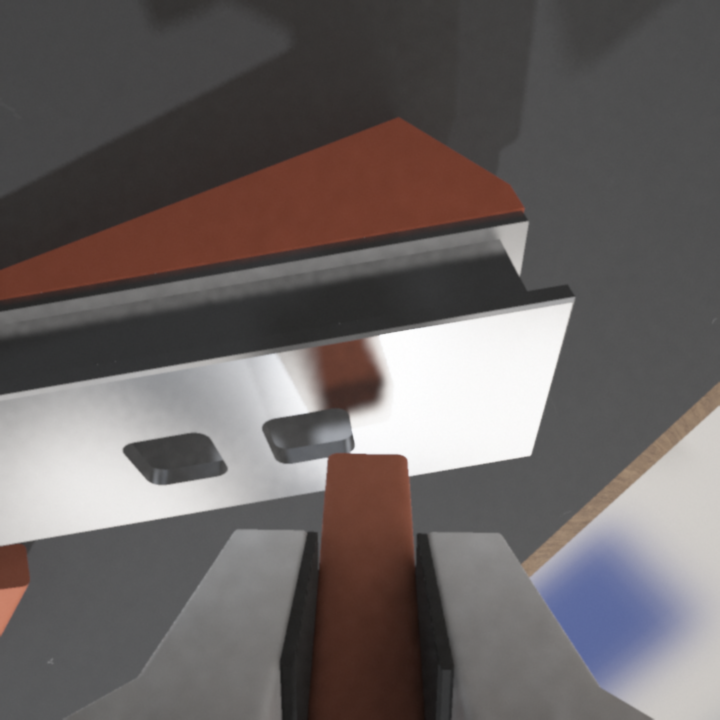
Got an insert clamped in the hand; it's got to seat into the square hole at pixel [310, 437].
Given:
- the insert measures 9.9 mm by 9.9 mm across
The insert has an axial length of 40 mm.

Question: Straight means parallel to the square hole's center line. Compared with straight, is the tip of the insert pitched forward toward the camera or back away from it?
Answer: The tip is pitched back away from the camera.
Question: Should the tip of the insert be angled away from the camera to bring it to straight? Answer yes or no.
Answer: no
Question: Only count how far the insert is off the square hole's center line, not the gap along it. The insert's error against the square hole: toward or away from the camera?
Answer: Away
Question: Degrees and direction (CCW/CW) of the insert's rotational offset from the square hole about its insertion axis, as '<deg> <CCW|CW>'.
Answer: 6 CW
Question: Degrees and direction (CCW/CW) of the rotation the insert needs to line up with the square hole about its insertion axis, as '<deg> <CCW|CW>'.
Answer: 6 CCW
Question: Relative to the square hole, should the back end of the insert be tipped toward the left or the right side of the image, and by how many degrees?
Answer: Toward the right side, 8 degrees
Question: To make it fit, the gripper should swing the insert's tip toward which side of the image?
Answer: Left
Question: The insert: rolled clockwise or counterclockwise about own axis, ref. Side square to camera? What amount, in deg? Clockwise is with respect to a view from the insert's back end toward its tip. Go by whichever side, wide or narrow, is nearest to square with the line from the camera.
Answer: 0°
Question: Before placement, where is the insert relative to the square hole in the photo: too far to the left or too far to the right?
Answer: It's too far to the right.
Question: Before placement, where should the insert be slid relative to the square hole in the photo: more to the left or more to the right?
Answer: It should be slid more to the left.
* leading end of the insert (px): [367, 477]
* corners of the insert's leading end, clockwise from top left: [326, 452], [408, 453], [404, 500], [330, 499]
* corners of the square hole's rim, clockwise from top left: [257, 421], [347, 405], [357, 452], [278, 466]
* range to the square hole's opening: 7.0 cm
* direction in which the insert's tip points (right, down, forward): [0.02, -0.67, 0.74]
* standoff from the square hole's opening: 6.3 mm
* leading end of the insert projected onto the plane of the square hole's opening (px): [360, 436]
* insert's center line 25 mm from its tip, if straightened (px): [404, 710]
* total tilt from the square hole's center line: 11°
